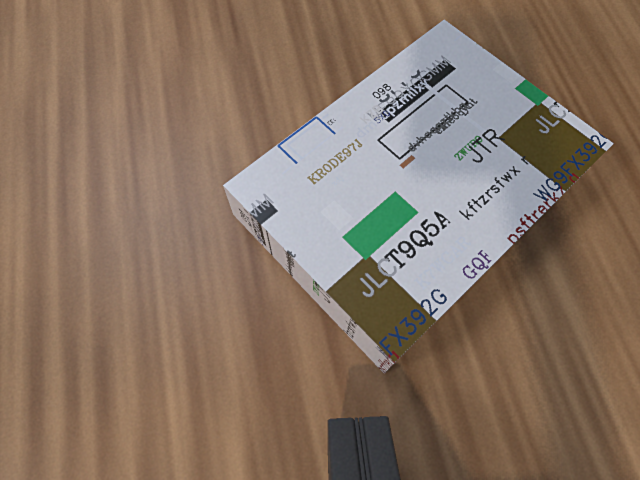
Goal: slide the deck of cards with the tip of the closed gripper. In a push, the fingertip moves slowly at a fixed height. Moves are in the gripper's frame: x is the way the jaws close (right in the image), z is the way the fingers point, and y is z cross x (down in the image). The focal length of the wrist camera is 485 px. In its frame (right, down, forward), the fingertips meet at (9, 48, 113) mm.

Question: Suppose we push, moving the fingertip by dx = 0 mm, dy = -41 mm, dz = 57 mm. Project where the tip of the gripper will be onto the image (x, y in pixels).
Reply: (340, 180)

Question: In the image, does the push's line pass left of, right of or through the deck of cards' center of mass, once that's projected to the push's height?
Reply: Left of it

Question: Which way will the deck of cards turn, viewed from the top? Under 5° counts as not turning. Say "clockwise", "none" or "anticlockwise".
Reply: clockwise

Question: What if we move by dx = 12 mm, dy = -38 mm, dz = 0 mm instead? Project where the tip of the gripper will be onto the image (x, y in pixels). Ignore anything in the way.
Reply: (421, 314)
